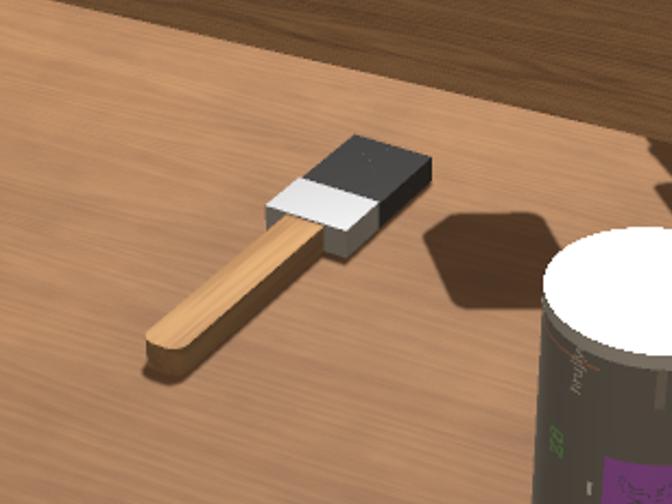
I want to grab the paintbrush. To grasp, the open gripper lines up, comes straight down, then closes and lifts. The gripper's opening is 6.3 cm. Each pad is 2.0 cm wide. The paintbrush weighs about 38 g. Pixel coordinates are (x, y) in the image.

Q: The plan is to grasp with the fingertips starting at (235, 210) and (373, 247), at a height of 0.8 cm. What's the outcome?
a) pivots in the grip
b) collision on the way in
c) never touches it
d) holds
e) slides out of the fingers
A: d
